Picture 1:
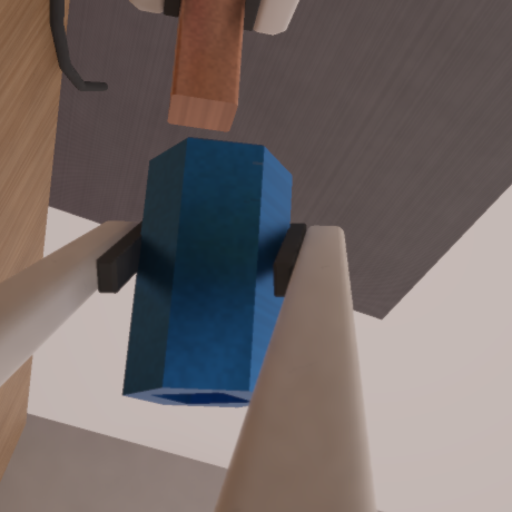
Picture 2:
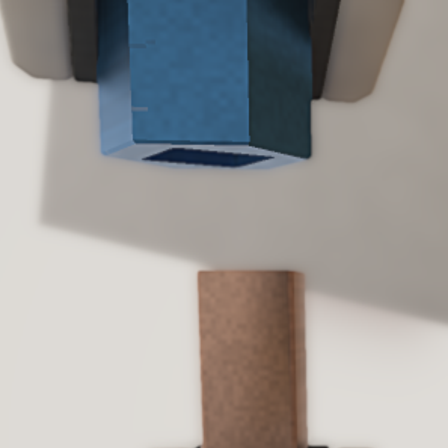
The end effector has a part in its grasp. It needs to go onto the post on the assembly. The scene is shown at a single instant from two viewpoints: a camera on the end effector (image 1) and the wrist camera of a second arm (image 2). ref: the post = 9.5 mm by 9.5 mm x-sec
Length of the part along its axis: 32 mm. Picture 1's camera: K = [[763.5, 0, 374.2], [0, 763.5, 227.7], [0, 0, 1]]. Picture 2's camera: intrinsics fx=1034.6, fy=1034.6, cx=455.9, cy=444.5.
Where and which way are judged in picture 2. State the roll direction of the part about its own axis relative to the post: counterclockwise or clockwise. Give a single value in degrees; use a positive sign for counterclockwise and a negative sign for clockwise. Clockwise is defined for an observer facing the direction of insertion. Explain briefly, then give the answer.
Across its leading end, its midline runs from (115, 150) to (290, 165)
Matched to the post, that would run from (116, 157) to (298, 159)
So it's rolled about 34° counterclockwise
Answer: +34
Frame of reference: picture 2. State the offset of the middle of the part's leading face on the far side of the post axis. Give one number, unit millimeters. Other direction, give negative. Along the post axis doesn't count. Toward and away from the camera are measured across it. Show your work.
Picture 2: leading end at (207, 158), post at (252, 271)
Picture 1: leading end at (222, 166), post at (202, 114)
Let g be the gap along the axis, d the offset away from picture 2's camera, and s the offset to the right in picture 2
s ≈ -4.1 mm
In picture 2 it looks 10.5 mm out along the axis: 1.0 g - 0.03 d = 10.5
In picture 1 it looks 7.0 mm out along the axis: 0.89 g + 0.46 d + 0.06 s = 7.0
Solving: g = 10.4 mm, d = -4.3 mm
Answer: -4.3
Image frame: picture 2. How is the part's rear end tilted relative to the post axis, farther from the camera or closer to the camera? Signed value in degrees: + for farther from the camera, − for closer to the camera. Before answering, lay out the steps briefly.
Leading end at (207, 158)
10 mm back along its center line: (204, 48)
If it were straight, that would be at (203, 48)
The difference has a component of 0.1 px farther from the camera
At about 2.58 px/mm, that's 0.1 / 2.58 = 0.0 mm
Its rear end leans asin(0.0 / 10) = 0° that way
Answer: 0
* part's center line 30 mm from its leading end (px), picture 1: (205, 380)
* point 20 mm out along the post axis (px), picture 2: (247, 64)
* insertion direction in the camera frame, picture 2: [0.00, 0.99, 0.13]
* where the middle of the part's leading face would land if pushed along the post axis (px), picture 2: (210, 269)
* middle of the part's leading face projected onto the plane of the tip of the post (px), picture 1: (227, 101)
